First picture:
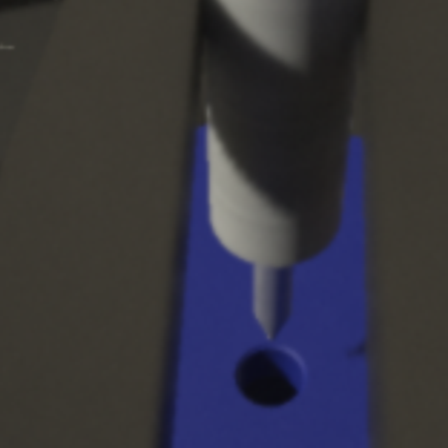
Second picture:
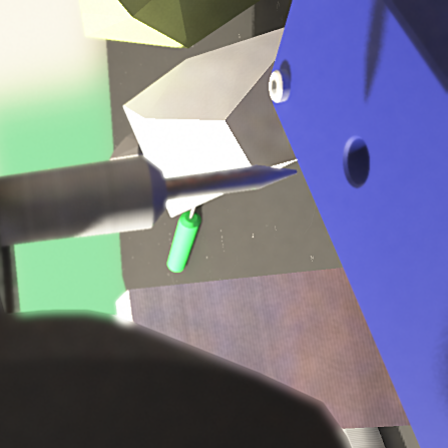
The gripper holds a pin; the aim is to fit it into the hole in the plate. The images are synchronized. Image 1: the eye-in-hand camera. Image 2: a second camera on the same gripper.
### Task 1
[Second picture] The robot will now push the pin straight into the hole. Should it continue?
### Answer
Yes. It's lined up and straight, so push it straight in.
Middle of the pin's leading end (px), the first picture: [271, 338]
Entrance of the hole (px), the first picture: [270, 375]
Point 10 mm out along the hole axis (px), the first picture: [272, 312]
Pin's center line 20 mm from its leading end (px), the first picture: [277, 188]
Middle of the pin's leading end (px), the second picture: [296, 171]
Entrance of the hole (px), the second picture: [355, 162]
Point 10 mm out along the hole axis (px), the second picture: [264, 174]
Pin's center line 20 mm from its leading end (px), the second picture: [124, 194]
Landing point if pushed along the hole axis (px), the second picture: [356, 163]
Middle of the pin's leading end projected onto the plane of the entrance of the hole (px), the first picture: [270, 377]
